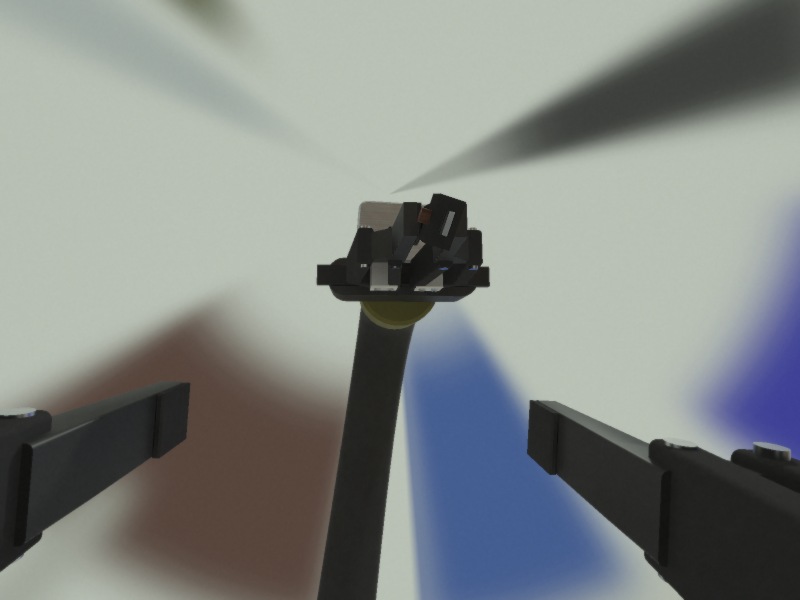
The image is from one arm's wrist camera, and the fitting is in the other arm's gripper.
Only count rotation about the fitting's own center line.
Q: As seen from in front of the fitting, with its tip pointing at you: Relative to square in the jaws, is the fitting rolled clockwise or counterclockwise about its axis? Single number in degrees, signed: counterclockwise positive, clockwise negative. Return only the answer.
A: -16
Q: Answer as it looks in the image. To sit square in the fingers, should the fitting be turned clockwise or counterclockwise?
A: counterclockwise
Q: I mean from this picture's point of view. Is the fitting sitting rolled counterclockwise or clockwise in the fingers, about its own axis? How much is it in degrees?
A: clockwise, 16°
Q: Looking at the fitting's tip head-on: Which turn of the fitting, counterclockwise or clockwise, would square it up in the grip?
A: counterclockwise
